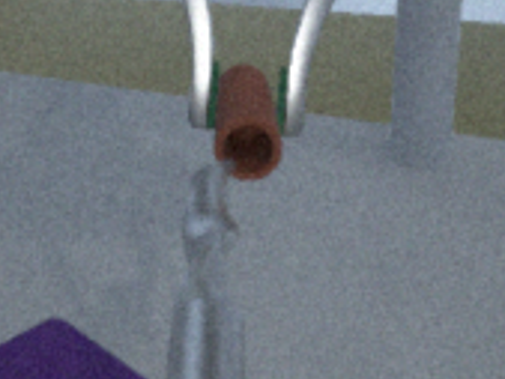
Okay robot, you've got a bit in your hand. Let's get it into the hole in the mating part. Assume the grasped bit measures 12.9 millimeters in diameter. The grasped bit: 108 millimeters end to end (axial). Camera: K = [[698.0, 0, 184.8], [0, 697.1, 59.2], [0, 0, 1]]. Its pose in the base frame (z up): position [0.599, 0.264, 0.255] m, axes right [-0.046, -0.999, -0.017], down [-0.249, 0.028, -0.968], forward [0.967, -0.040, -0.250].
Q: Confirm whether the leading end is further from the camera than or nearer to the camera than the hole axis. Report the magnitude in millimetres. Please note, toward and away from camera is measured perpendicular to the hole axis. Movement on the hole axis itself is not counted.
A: further, 5.4 mm

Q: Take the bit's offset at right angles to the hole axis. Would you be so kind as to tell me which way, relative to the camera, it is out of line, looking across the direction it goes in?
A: Away from the camera

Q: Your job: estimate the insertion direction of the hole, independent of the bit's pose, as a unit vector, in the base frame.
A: [0.99, -0.10, -0.03]

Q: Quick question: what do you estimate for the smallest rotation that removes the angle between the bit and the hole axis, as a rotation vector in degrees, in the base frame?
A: [0, 4, 0]

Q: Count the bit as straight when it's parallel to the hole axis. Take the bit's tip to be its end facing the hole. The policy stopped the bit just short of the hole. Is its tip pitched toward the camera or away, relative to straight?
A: Its tip is pitched toward the camera.

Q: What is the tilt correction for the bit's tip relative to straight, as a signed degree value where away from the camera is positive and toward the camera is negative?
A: +4°

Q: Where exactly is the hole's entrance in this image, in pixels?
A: [248, 149]

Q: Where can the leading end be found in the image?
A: [214, 173]

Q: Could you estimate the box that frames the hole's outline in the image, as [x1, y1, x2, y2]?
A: [222, 125, 273, 173]

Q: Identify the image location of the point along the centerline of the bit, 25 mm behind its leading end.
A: [212, 223]

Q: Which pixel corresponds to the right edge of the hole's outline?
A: [273, 149]

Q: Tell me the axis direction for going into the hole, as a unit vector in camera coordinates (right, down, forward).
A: [0.06, -0.22, 0.97]

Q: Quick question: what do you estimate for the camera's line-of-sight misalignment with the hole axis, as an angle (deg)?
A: 20°

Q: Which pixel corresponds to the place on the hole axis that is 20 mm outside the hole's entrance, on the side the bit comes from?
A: [250, 179]

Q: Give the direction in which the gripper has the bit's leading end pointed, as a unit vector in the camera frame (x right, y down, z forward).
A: [0.06, -0.29, 0.95]

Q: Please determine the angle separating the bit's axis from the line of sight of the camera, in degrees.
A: 26°

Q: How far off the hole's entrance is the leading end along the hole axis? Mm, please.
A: 2.6 mm

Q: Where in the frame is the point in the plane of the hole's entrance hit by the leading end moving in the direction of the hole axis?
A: [214, 169]

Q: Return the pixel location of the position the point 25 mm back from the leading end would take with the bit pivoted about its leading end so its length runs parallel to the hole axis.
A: [212, 216]
